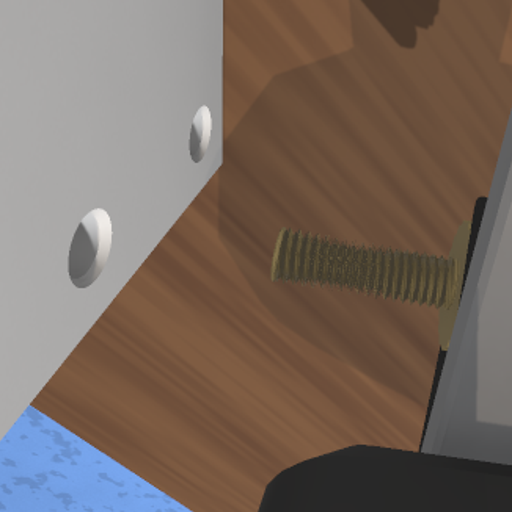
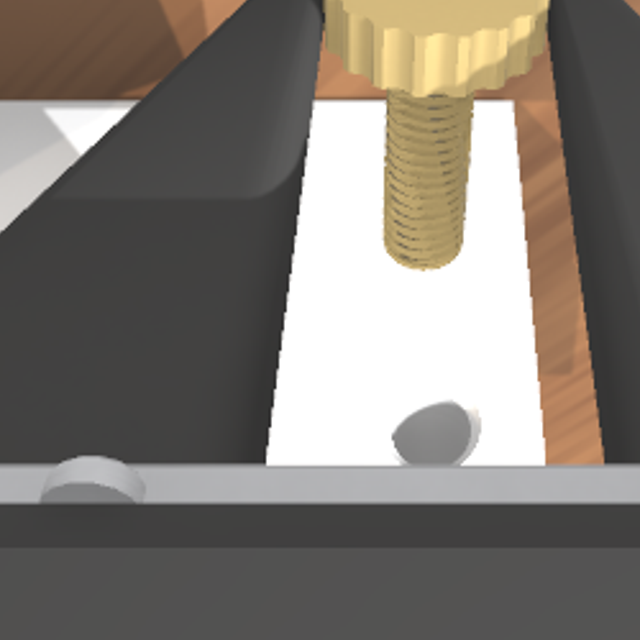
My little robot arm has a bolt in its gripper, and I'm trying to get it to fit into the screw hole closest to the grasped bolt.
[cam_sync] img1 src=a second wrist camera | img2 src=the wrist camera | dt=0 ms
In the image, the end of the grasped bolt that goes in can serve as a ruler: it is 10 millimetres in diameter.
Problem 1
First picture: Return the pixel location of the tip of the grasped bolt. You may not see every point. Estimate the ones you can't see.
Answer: (276, 253)
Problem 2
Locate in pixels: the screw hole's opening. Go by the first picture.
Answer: (91, 248)
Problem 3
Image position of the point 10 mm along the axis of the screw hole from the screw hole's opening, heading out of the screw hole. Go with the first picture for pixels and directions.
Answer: (155, 259)
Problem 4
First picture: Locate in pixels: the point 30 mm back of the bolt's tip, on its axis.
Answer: (444, 282)
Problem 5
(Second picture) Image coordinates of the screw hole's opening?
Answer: (431, 424)
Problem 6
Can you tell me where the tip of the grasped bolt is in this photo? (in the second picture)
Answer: (422, 241)
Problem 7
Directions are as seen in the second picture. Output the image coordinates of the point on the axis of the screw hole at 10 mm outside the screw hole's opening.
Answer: (430, 376)
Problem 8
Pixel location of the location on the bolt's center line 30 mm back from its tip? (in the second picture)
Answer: (433, 38)
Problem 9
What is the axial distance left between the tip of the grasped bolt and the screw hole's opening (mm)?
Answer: 27.9 mm
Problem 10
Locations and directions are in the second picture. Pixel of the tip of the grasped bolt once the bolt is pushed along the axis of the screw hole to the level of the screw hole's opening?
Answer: (424, 383)
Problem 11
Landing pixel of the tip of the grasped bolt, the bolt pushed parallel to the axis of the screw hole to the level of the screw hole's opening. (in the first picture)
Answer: (108, 224)
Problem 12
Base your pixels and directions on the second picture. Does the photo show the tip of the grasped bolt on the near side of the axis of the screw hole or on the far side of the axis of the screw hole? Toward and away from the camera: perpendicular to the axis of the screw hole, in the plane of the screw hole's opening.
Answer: Far side
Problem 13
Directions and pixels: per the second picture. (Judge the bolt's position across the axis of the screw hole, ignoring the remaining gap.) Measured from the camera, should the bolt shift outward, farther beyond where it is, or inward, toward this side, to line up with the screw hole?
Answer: Inward
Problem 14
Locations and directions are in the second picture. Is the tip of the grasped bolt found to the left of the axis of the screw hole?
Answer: Yes
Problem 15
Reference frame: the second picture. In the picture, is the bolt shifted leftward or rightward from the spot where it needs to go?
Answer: It's shifted leftward.
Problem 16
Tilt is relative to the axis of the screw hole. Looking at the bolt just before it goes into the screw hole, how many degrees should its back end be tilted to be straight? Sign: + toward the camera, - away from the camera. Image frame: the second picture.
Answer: +3°
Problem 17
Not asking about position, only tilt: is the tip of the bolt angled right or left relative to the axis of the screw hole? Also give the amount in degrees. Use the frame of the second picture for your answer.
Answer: Left, 3°
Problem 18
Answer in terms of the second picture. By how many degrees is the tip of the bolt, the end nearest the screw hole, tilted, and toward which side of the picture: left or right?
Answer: 3° to the left
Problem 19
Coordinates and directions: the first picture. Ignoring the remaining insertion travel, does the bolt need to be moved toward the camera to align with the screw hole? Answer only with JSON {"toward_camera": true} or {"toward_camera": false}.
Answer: {"toward_camera": true}
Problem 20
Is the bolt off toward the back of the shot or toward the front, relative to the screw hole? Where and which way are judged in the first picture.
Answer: Toward the back
